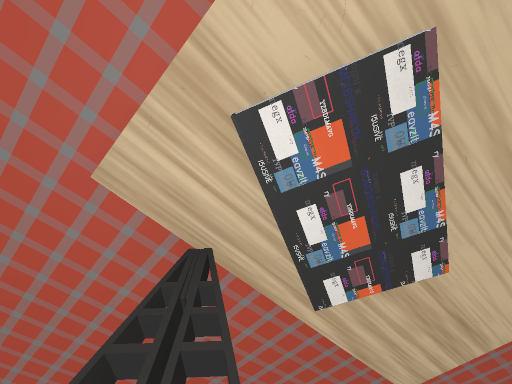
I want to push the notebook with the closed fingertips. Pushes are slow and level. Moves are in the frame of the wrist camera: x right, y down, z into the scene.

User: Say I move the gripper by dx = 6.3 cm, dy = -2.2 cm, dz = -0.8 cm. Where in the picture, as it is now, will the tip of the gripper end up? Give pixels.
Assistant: [312, 219]

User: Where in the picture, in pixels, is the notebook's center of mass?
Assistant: [354, 203]

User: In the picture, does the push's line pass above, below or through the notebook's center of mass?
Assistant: Through it

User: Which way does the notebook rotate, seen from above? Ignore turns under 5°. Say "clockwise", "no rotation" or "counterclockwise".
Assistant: no rotation

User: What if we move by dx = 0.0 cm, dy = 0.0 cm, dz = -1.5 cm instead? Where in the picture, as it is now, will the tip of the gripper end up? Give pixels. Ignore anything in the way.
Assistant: [193, 264]
